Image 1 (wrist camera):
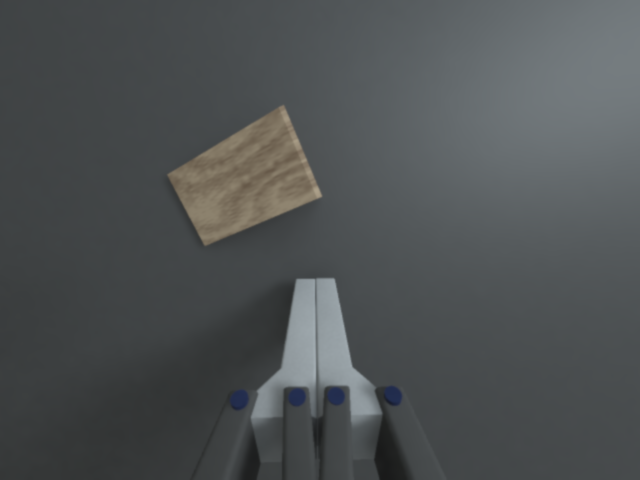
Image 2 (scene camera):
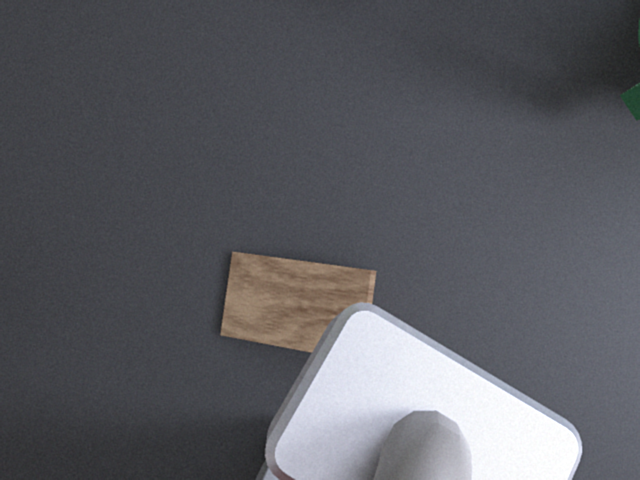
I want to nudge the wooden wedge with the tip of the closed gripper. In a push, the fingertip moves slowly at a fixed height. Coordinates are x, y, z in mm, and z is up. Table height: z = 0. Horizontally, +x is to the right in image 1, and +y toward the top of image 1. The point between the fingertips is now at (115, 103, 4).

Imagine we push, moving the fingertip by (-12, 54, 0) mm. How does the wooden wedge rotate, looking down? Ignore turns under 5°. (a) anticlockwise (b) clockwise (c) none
a

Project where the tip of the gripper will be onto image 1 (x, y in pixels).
(289, 185)

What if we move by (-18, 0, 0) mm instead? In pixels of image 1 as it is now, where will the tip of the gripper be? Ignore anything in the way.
(277, 298)

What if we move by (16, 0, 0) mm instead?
(347, 297)

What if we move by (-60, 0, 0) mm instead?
(191, 299)
